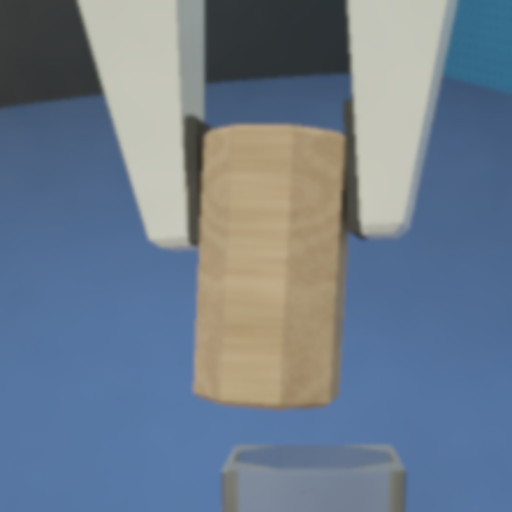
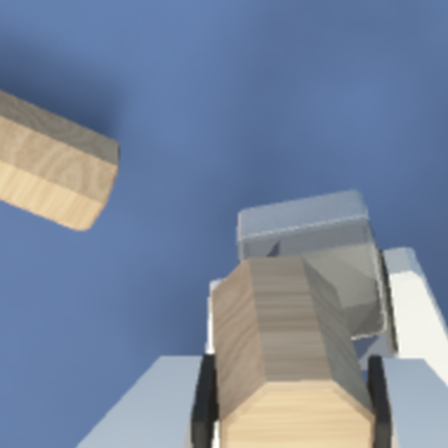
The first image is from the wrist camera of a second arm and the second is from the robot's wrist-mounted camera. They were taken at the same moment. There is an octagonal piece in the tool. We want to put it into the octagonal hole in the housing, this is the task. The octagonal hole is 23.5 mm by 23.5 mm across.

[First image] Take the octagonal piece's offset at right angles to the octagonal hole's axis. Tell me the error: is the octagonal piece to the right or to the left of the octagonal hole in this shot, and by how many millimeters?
To the left, 7.1 millimeters

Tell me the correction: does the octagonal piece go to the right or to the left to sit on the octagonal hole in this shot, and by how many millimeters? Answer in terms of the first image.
To the right, 7.1 millimeters

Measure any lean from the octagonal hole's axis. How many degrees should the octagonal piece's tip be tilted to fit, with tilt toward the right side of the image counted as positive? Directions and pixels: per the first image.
3°

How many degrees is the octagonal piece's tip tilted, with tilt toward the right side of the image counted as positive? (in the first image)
-3°

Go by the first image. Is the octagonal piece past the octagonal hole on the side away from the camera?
Yes

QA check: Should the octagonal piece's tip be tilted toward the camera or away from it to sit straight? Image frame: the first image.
The tip should be tilted 2° toward the camera.

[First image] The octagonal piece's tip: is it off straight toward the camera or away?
Away, by 2°.
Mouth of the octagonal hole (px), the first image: (313, 456)
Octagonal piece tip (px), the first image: (267, 399)
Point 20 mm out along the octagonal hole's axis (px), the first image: (313, 322)
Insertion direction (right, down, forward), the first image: [0.00, 0.99, 0.16]
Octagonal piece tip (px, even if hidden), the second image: (273, 310)
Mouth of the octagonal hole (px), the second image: (318, 317)
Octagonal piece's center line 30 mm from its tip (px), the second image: (290, 405)
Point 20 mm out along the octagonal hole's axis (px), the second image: (326, 371)
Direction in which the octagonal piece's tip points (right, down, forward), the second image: [-0.11, -0.42, 0.90]
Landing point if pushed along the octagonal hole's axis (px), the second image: (272, 290)
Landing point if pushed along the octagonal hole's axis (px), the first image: (267, 449)

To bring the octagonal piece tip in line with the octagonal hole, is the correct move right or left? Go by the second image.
Right

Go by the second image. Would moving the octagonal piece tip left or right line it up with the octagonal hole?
Right
